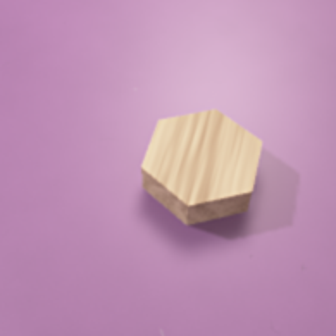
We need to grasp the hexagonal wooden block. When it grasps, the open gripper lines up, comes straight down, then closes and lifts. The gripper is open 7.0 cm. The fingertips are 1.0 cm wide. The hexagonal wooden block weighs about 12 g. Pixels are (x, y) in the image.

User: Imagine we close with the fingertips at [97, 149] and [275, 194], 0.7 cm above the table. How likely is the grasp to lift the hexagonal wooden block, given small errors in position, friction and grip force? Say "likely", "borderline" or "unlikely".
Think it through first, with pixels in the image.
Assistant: Way in: clear.
The fingers overlap it by 0.7 cm from their tips.
Width at the pads: 4.0 cm
Once gripped, the pads press on it head-on.
Weight: about 12 g
Center of mass: [201, 164], 0.5 cm horizontally from the middle of where it's gripped
The pads can hold that.
Answer: likely
